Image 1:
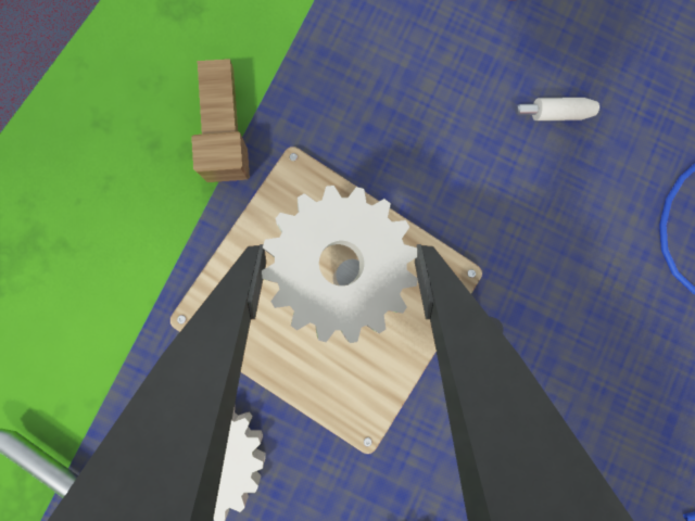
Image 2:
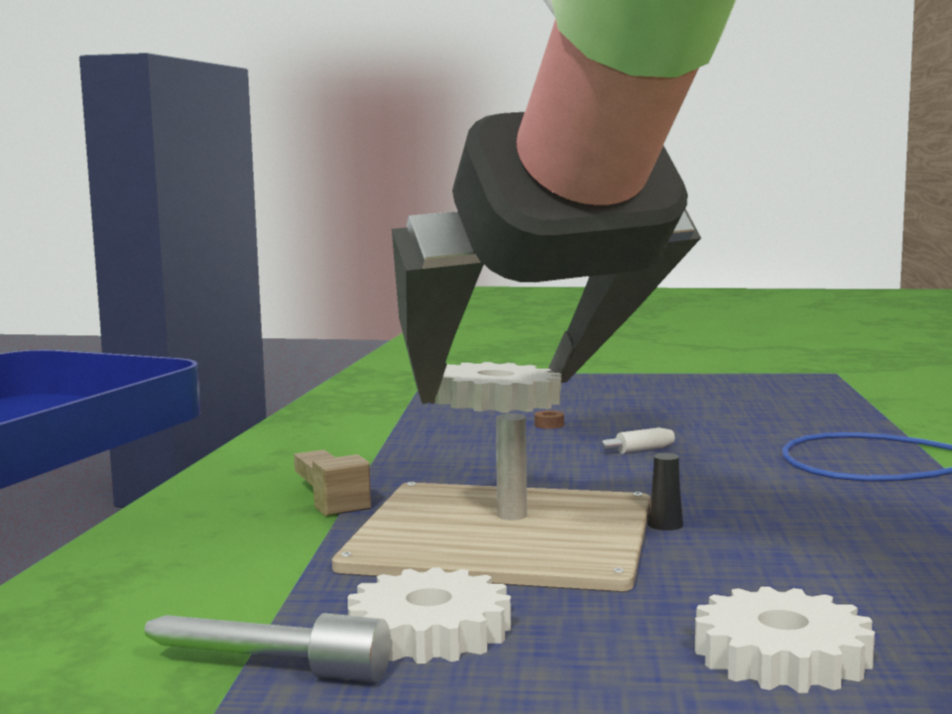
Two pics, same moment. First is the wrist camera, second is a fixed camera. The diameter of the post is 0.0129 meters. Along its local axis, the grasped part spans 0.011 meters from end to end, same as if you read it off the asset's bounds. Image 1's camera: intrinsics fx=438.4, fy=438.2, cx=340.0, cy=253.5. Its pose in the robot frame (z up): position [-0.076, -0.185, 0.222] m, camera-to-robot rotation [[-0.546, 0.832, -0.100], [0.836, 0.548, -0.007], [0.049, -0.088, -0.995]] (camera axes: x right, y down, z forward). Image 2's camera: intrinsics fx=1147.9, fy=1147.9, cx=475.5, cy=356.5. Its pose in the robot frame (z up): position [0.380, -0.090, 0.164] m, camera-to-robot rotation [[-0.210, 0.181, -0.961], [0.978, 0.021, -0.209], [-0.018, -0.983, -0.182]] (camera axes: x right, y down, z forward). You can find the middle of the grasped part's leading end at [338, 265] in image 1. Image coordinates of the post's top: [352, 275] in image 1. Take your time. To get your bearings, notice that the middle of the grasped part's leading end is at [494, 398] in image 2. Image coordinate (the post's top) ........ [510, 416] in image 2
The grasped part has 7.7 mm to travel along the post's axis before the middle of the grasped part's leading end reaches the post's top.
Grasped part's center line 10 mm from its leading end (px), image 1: [341, 263]
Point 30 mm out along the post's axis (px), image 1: [359, 271]
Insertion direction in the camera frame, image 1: [-0.05, 0.09, 0.99]
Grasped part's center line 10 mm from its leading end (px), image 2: [495, 375]
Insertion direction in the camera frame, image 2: [0.02, 0.98, 0.18]
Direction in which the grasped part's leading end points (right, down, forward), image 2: [-0.03, 0.99, 0.15]
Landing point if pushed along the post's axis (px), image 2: [495, 416]
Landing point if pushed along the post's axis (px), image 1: [337, 266]
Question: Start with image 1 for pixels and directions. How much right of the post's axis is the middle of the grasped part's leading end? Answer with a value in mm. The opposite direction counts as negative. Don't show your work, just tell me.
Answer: -5.8
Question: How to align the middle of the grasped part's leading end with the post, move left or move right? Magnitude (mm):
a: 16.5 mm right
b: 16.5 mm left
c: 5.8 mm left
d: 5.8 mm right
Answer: d
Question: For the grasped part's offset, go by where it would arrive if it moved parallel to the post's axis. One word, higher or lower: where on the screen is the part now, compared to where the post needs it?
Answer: higher
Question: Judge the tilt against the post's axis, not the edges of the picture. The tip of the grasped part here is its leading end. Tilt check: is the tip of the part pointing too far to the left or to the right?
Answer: left
